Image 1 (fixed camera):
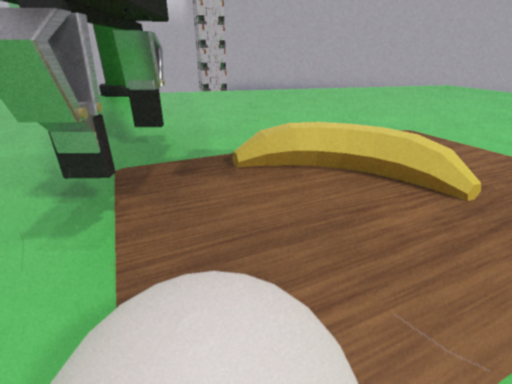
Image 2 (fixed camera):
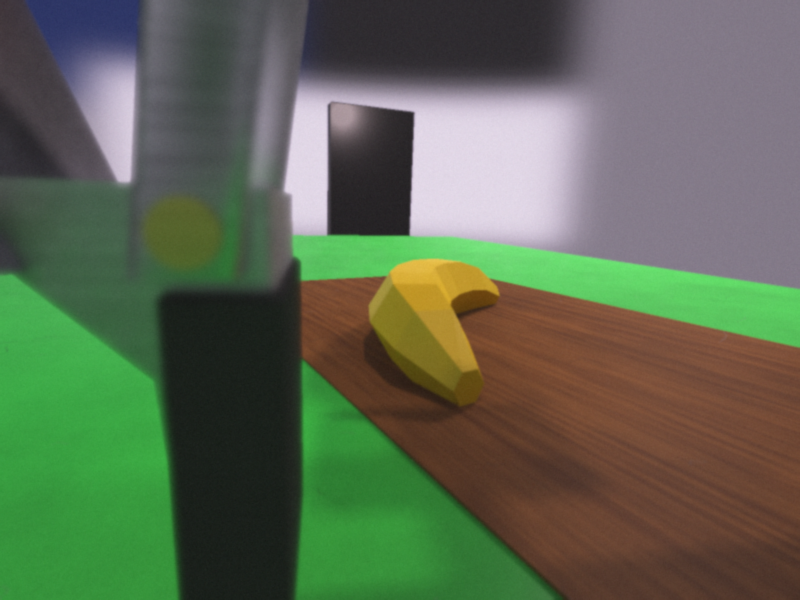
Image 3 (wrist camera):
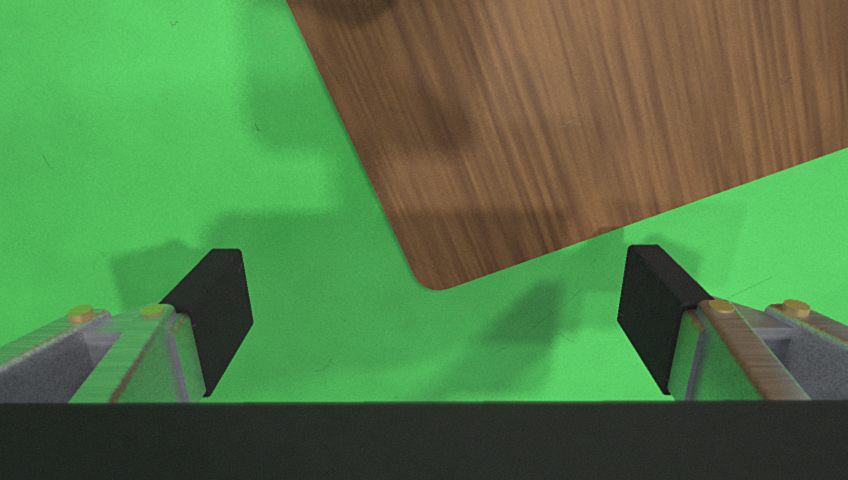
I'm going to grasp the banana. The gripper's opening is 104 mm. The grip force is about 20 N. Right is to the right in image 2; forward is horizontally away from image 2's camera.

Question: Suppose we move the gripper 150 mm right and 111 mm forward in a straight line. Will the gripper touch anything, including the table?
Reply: Yes
